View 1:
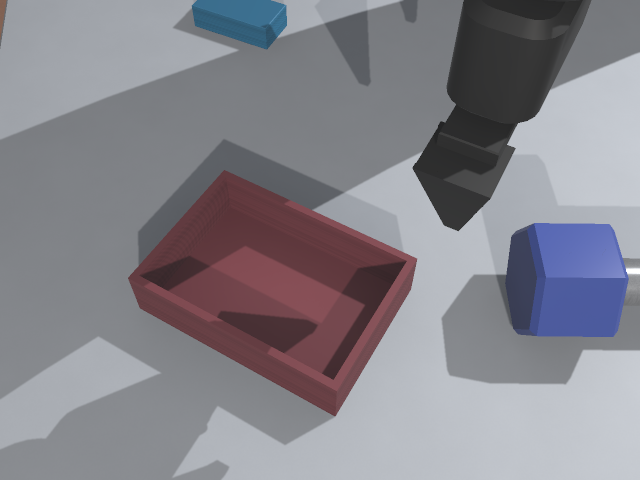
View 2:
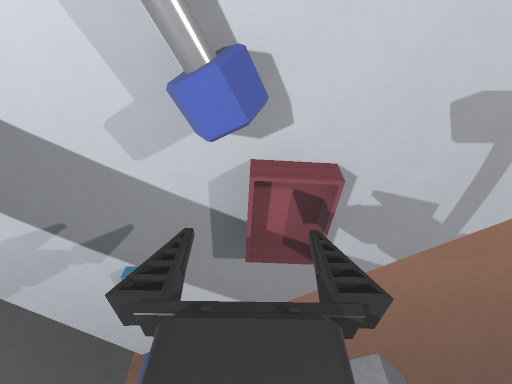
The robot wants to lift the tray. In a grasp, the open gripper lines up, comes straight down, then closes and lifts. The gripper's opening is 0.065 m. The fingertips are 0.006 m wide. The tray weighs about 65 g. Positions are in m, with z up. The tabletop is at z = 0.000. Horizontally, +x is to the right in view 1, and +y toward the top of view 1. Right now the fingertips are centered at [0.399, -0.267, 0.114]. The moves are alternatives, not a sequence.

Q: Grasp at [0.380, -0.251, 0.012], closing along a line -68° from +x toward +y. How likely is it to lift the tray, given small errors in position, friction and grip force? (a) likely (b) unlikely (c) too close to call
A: b

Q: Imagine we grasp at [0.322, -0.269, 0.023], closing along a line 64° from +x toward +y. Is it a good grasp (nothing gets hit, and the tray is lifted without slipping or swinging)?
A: No.

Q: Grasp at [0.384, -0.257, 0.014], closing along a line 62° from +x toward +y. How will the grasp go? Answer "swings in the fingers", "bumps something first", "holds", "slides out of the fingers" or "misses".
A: bumps something first

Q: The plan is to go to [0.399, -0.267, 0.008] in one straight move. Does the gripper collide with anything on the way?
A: No.

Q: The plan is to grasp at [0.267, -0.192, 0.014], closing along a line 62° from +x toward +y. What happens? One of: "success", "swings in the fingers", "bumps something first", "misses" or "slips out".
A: misses

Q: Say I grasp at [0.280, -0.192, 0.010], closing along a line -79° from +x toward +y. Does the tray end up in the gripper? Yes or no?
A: Yes

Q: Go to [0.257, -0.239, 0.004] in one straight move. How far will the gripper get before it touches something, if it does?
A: About 0.140 m

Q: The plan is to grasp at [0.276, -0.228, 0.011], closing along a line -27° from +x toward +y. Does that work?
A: Yes

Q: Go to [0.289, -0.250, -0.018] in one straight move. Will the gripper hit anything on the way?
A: Yes.

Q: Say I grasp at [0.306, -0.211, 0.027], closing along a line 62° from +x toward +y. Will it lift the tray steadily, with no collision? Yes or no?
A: Yes
